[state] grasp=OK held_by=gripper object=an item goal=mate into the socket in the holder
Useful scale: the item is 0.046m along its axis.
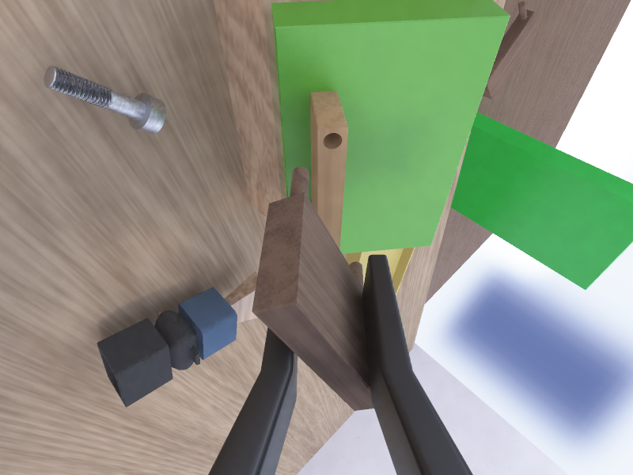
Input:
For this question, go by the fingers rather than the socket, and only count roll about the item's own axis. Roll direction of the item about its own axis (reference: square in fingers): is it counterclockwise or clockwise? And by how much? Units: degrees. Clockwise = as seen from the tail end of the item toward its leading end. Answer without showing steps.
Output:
Counterclockwise, 24°

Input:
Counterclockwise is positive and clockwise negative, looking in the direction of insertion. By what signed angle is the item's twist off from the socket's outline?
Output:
+24°

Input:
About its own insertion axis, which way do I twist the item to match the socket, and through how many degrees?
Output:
Clockwise, through 24 degrees.

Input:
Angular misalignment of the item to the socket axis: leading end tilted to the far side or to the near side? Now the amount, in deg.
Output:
Far side, 3°

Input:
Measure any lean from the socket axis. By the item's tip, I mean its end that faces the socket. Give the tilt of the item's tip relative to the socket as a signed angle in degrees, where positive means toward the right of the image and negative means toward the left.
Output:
+8°

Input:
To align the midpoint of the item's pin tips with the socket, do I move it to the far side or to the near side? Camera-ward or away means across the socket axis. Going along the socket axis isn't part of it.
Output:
Near side

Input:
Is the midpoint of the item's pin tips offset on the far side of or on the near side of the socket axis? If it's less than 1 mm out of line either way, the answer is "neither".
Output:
Far side
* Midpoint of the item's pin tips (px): x=331, y=224
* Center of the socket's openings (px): x=330, y=201
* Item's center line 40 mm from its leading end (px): x=331, y=346
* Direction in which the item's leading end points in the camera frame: [0.03, -0.74, 0.68]
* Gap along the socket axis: 4.1 mm
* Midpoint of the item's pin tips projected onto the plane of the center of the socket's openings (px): x=329, y=214
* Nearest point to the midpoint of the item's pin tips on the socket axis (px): x=332, y=210
